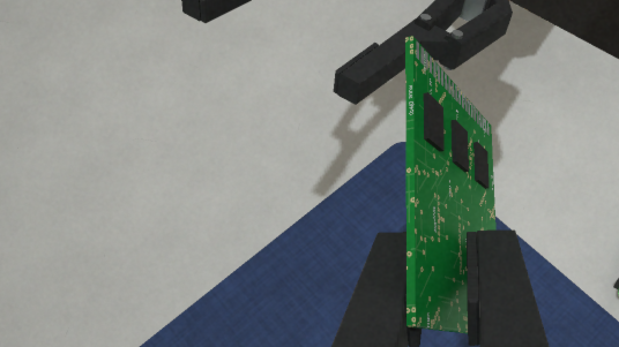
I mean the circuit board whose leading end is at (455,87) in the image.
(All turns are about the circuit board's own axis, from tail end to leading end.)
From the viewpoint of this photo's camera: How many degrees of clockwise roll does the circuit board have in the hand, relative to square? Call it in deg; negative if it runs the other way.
-19.9
